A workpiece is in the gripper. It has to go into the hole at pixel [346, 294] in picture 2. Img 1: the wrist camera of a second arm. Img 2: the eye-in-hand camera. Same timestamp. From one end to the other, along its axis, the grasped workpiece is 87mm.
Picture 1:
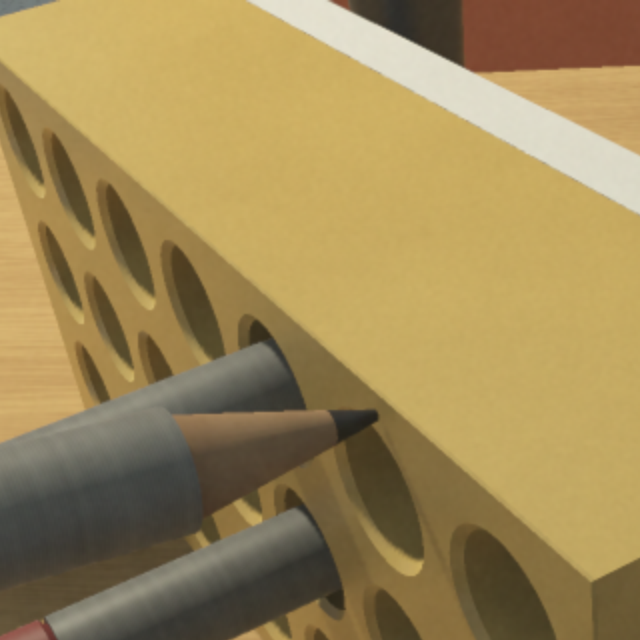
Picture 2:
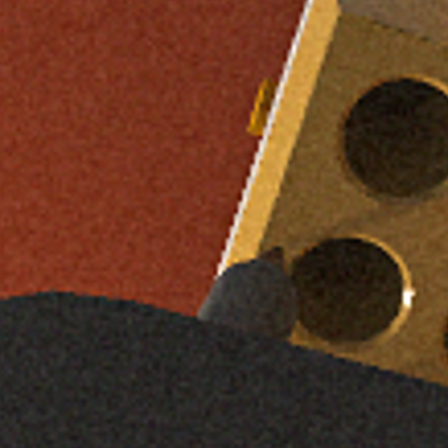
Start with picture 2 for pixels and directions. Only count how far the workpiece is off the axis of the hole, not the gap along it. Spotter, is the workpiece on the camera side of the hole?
Yes
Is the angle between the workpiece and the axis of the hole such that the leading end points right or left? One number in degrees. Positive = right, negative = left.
8
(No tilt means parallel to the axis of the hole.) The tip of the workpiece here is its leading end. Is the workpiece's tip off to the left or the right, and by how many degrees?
The right, 8°
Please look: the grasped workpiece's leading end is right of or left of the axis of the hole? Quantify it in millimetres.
10.6 mm left
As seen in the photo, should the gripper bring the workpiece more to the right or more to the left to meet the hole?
It should bring it more to the right.
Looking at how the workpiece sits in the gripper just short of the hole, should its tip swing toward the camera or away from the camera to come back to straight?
Its tip should swing 3° toward the camera.
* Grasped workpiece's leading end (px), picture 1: [376, 415]
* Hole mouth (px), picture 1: [376, 492]
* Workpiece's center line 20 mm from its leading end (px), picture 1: [199, 464]
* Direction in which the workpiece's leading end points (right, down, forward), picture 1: [0.86, -0.28, 0.43]
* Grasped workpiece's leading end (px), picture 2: [277, 250]
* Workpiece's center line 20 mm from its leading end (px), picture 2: [257, 296]
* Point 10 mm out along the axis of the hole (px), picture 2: [348, 321]
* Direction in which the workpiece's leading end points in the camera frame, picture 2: [0.15, -0.41, 0.90]
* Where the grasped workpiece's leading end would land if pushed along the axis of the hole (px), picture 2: [277, 249]
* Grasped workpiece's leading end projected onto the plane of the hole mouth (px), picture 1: [378, 414]
